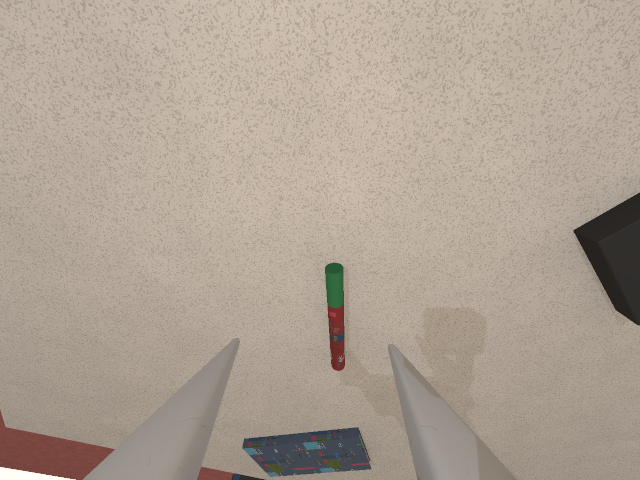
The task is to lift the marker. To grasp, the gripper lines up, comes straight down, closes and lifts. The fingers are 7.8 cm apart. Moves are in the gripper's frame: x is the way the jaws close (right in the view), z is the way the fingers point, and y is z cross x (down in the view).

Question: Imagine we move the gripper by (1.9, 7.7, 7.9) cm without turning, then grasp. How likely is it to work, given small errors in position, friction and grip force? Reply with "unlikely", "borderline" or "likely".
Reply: unlikely

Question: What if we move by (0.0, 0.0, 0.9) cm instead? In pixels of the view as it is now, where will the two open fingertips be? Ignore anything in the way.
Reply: (244, 326) and (384, 331)

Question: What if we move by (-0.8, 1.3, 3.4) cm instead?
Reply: (246, 308) and (360, 312)

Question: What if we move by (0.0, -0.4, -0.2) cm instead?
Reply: (237, 338) and (390, 344)

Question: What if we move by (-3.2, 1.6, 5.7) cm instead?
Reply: (224, 287) and (325, 291)

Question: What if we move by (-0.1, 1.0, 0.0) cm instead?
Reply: (240, 352) and (383, 358)

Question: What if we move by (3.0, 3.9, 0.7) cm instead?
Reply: (299, 373) and (422, 377)

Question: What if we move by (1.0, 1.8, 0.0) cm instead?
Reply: (261, 361) and (400, 366)

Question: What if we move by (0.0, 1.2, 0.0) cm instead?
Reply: (242, 354) and (384, 359)
